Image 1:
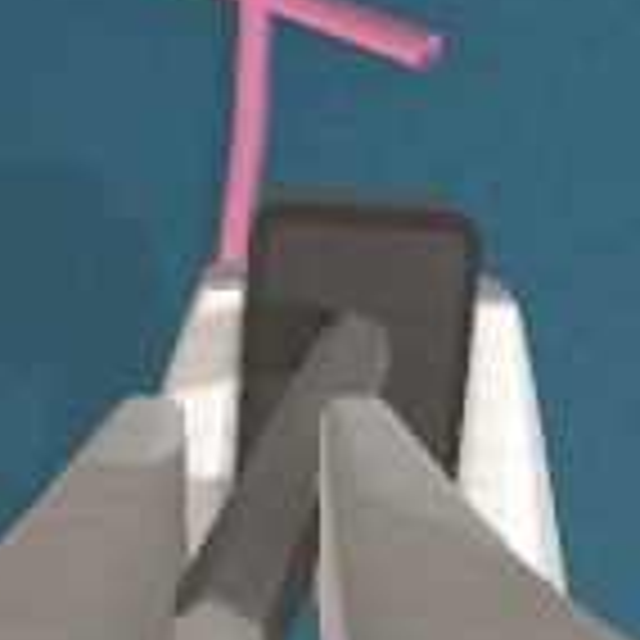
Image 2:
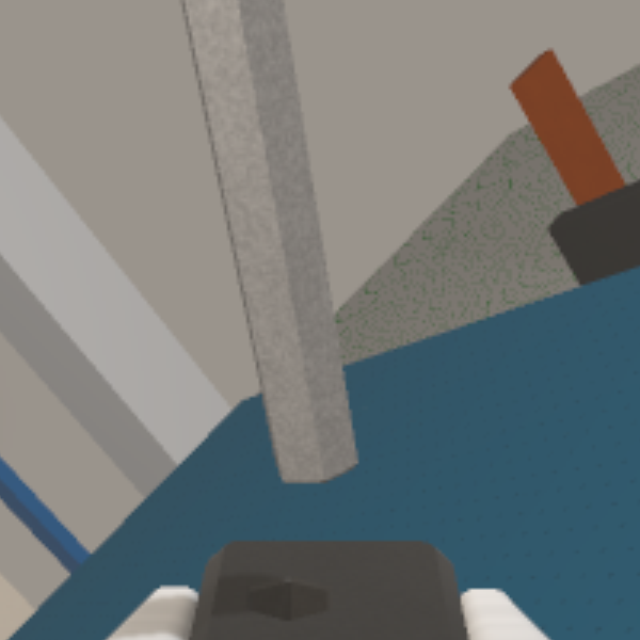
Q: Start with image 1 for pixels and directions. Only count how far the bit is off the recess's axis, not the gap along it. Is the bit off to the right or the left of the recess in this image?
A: The right
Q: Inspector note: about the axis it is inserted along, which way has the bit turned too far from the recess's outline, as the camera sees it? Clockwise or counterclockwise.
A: counterclockwise
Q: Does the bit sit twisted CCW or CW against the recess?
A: It sits twisted 11° CCW.
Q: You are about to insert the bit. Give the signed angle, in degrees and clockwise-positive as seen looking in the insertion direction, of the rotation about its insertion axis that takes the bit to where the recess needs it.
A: +11°
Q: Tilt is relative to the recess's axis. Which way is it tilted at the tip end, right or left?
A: right
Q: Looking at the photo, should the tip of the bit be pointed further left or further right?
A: It should be pointed further left.
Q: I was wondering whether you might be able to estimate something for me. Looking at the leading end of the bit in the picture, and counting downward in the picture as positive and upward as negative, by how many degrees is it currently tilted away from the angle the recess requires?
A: -2°
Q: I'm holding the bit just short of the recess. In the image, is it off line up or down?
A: up
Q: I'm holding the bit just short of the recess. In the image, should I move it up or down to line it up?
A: down
